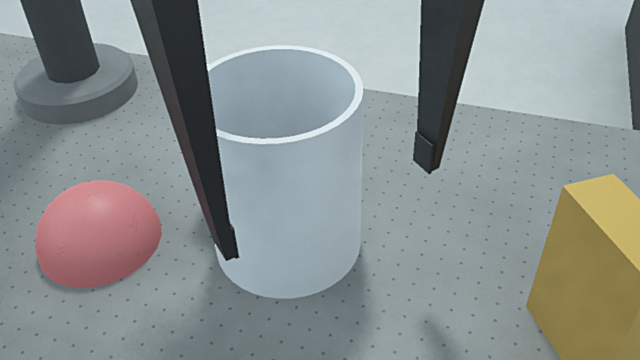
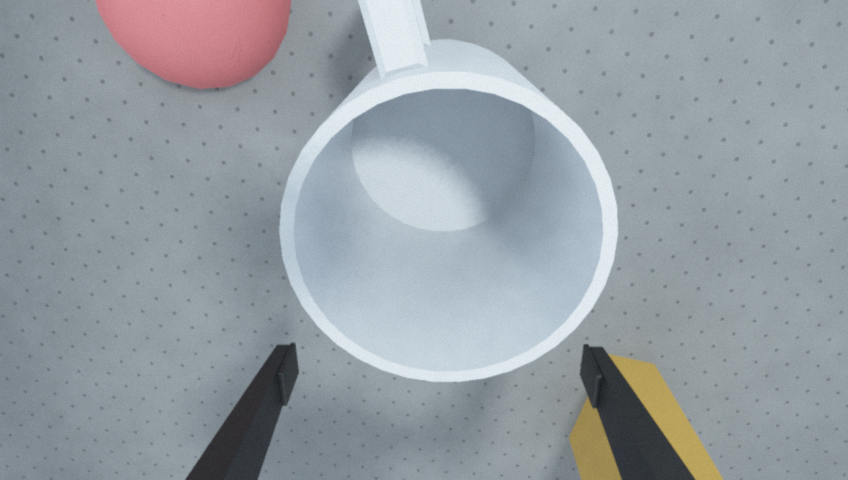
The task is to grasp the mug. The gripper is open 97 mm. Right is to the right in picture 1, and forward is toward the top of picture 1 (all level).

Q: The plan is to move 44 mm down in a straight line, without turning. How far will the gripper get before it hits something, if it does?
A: All the way
